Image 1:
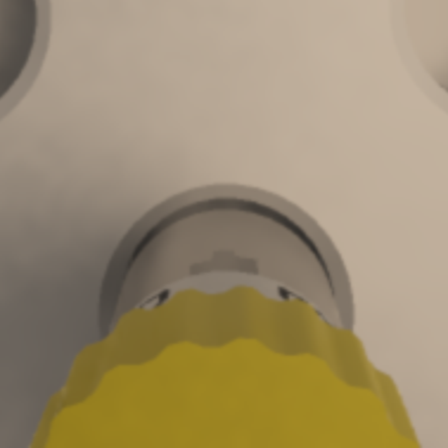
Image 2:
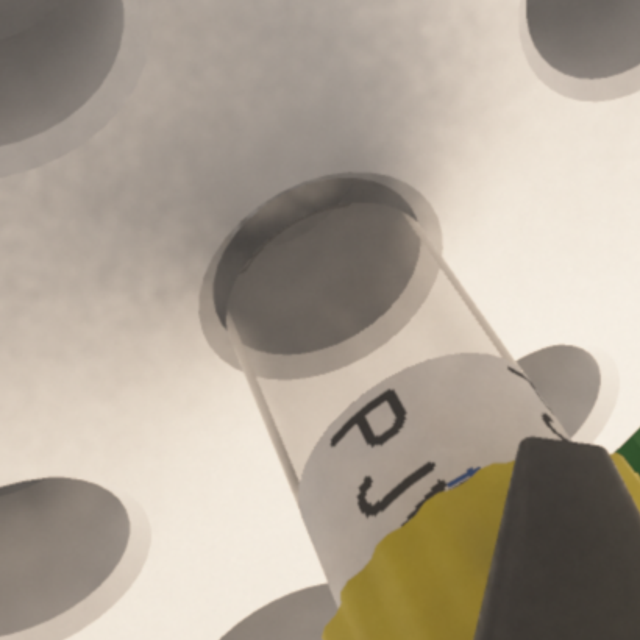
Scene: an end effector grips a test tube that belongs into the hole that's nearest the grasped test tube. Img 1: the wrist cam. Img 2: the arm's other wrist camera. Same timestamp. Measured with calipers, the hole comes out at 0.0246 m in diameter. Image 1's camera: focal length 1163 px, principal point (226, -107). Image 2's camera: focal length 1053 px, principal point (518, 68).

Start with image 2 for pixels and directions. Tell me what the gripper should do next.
It's lined up and straight, so push it straight in.
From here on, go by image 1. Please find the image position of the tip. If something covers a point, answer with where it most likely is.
(226, 316)
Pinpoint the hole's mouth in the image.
(226, 312)
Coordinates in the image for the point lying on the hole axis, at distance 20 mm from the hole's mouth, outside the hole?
(226, 379)
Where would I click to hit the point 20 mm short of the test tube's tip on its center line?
(226, 385)
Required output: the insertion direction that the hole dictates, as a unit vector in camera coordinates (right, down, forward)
[0.00, 0.05, 1.00]
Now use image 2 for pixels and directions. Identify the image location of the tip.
(331, 287)
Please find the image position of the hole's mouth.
(327, 279)
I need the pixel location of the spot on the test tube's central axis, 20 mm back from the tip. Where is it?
(400, 413)
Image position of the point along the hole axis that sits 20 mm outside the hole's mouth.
(395, 403)
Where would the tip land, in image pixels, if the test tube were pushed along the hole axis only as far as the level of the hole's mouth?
(327, 279)
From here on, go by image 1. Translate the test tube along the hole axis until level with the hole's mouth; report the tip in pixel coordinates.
(226, 312)
